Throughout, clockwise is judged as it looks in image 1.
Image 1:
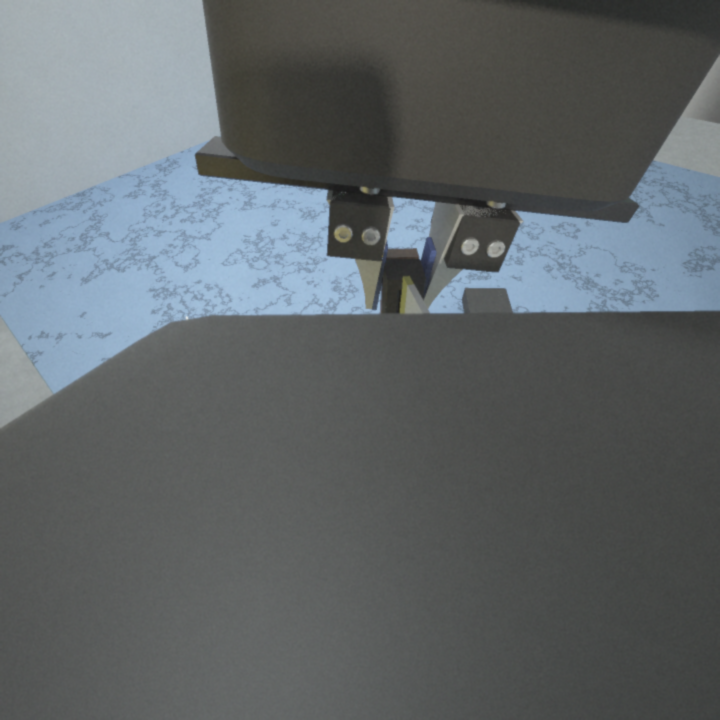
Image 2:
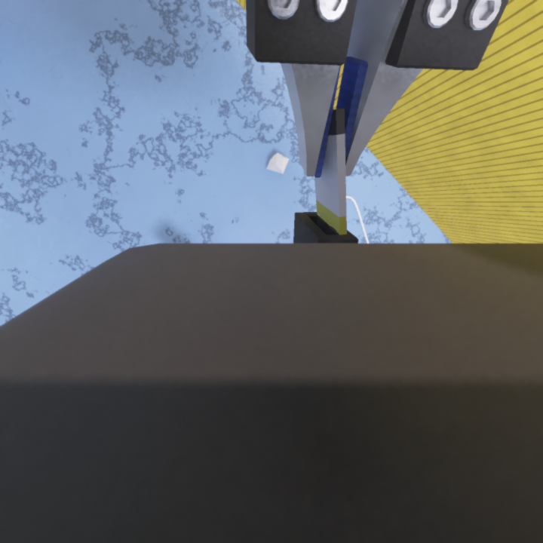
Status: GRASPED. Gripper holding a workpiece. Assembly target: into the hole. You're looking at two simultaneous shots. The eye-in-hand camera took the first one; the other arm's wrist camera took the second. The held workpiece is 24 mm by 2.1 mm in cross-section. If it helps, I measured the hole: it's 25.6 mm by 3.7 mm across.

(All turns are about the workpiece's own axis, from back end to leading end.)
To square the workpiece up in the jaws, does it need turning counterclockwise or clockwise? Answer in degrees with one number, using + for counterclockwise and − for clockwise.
0.0
